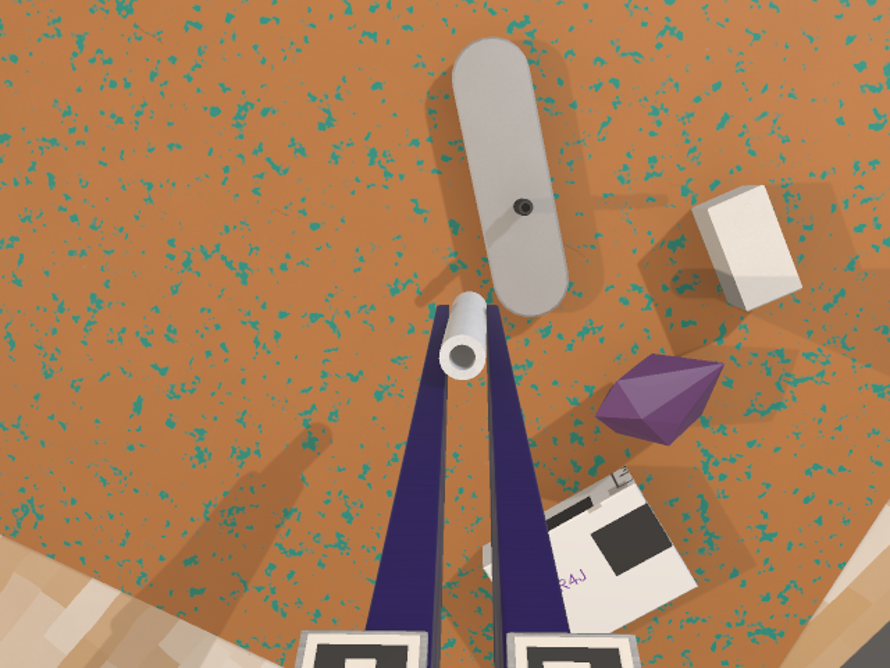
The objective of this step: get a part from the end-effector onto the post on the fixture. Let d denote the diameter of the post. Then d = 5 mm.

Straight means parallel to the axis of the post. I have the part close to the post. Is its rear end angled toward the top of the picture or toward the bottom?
Bottom

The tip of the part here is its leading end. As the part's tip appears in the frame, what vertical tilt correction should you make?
Tip tilted down

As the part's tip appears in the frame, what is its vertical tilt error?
Tip tilted up

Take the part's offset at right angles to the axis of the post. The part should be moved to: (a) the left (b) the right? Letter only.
b

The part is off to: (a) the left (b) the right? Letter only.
a

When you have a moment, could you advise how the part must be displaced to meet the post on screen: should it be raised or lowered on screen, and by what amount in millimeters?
Raised, 27 mm

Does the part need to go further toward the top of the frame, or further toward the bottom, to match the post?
Further toward the top
